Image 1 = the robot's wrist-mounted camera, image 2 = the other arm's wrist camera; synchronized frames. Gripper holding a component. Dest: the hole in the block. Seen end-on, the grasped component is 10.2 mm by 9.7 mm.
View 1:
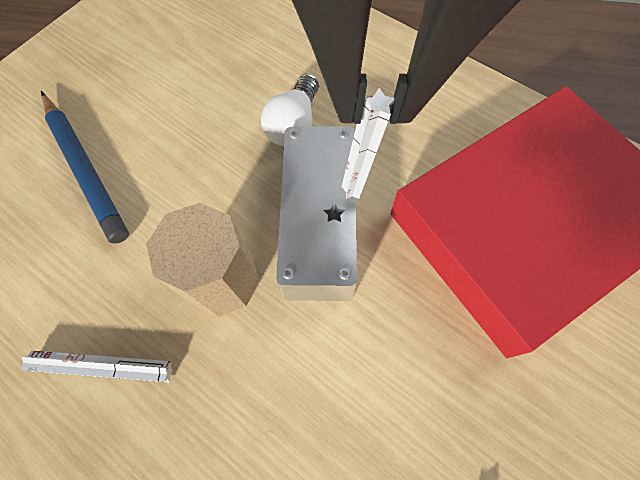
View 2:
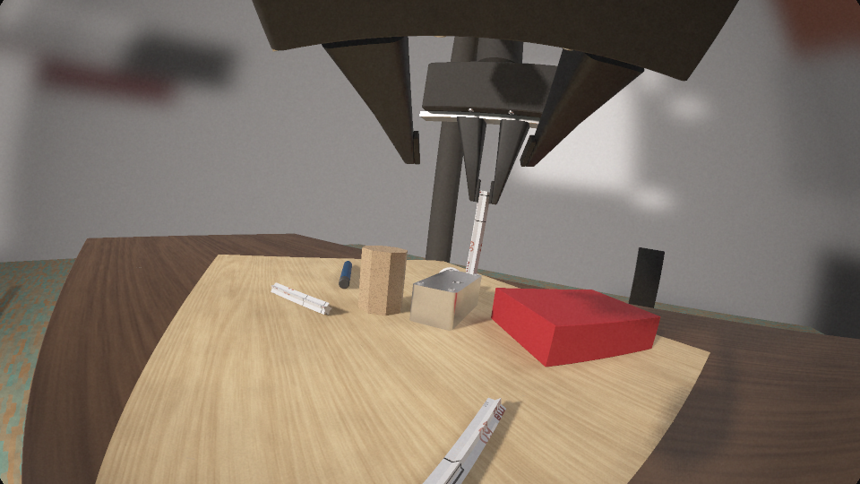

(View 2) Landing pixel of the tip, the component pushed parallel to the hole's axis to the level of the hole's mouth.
[469, 282]
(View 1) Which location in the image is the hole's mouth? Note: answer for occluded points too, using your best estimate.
[334, 213]
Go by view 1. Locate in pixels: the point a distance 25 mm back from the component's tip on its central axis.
[359, 167]
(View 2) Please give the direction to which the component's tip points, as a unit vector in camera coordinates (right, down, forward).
[-0.14, 0.97, 0.22]
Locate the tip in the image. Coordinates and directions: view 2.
[470, 272]
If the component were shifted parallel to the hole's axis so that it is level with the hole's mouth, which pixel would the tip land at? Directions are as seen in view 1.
[351, 198]
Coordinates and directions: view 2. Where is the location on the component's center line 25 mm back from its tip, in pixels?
[475, 245]
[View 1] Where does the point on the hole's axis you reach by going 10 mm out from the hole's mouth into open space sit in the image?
[334, 204]
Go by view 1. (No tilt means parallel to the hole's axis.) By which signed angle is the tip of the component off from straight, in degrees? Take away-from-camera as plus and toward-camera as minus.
+5°
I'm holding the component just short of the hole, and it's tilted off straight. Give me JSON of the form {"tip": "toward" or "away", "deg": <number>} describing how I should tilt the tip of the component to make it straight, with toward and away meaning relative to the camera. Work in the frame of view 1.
{"tip": "toward", "deg": 5}
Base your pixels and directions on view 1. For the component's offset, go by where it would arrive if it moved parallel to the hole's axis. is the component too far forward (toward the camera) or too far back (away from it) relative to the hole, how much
too far back, 8.7 mm
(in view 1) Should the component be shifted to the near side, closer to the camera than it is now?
Yes
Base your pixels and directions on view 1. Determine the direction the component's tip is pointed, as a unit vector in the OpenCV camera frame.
[-0.04, 0.28, 0.96]
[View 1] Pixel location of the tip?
[352, 190]
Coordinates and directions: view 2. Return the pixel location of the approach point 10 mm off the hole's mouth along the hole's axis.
[459, 271]
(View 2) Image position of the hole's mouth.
[457, 282]
